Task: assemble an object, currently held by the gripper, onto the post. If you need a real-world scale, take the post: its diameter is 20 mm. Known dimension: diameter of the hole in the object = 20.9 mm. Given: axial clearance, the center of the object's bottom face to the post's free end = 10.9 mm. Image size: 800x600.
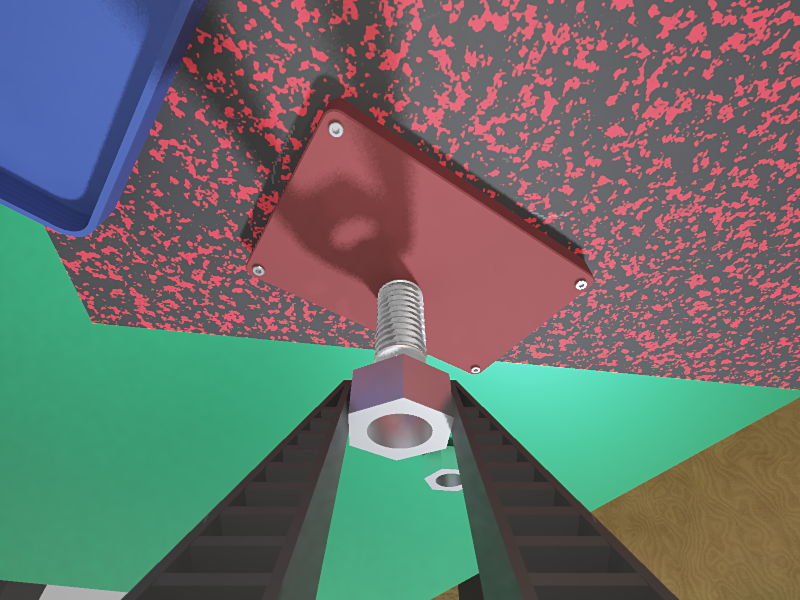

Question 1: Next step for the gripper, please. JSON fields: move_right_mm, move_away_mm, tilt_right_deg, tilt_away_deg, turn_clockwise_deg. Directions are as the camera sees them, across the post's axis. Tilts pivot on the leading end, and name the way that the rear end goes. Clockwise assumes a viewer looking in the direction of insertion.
{"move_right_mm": 0.3, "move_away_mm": 0.2, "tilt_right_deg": 0, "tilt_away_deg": 0, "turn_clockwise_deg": 0}
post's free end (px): [400, 363]
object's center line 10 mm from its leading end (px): [399, 412]
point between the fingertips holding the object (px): [400, 394]
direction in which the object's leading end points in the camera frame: [0.00, -0.67, 0.74]
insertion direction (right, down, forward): [0.00, -0.67, 0.74]
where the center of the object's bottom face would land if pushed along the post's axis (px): [399, 363]
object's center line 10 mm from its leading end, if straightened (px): [399, 412]
